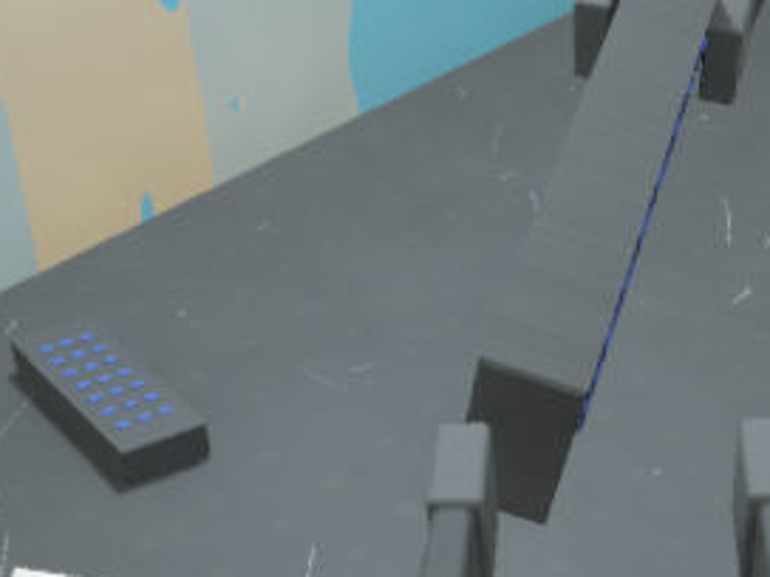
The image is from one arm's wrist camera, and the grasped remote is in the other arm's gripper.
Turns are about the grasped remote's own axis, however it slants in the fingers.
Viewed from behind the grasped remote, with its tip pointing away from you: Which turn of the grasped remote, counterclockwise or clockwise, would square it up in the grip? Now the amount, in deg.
clockwise, 10°
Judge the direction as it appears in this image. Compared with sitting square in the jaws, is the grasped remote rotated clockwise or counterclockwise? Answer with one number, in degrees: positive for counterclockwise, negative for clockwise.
-10
